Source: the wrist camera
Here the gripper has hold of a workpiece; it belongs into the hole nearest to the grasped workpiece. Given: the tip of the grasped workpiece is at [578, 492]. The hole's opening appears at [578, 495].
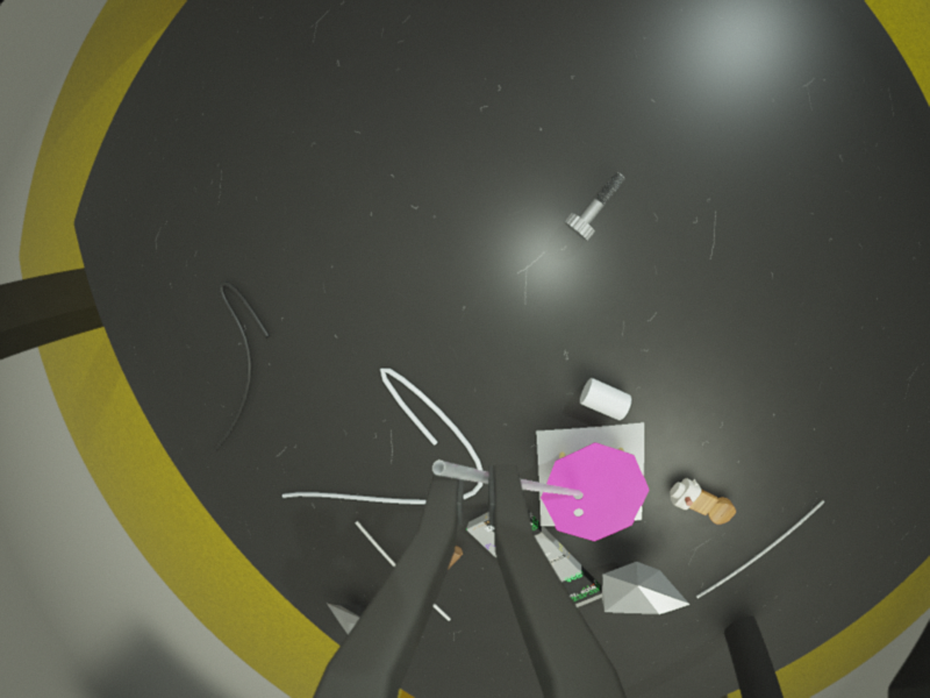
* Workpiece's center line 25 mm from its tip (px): [568, 491]
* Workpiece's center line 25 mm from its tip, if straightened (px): [579, 509]
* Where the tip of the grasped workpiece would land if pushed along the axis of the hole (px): [577, 490]

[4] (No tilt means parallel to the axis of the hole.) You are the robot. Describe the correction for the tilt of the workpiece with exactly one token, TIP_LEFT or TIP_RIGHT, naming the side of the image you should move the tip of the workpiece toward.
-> TIP_LEFT

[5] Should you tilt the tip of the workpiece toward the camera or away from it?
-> toward

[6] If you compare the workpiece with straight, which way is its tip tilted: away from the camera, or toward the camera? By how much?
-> Away from the camera, 29 degrees

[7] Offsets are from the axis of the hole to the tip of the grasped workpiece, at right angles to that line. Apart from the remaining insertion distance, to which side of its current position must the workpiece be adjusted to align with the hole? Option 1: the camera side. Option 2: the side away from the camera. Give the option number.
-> 2

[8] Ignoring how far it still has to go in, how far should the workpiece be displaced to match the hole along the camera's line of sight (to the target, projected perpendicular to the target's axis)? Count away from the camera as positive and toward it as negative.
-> +4 mm
